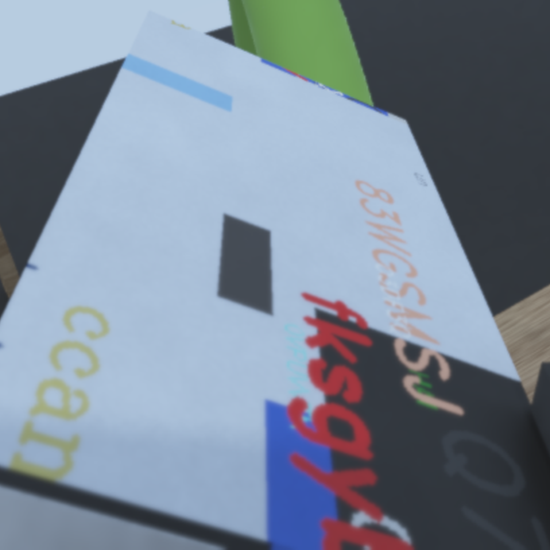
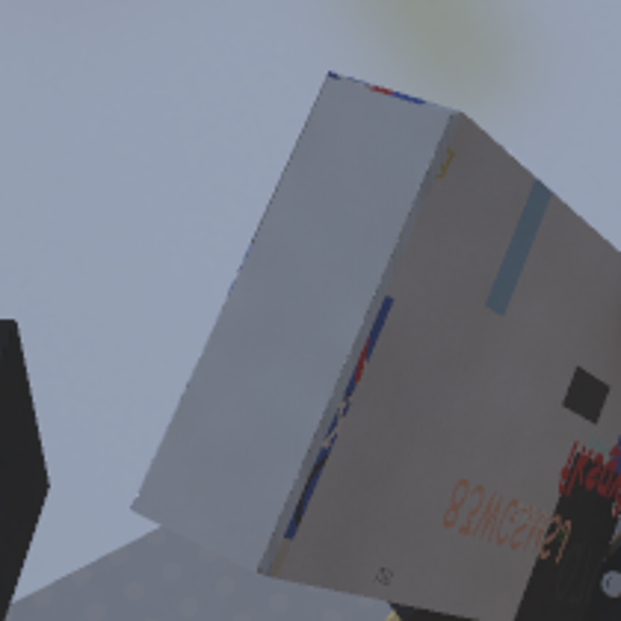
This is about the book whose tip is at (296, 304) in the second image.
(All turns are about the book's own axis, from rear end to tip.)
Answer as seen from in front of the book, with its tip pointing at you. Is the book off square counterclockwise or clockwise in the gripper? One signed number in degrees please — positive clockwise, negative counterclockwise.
-24
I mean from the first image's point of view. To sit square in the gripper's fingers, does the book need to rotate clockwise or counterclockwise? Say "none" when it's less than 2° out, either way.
counterclockwise
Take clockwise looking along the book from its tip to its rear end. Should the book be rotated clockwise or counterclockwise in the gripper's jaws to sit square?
clockwise
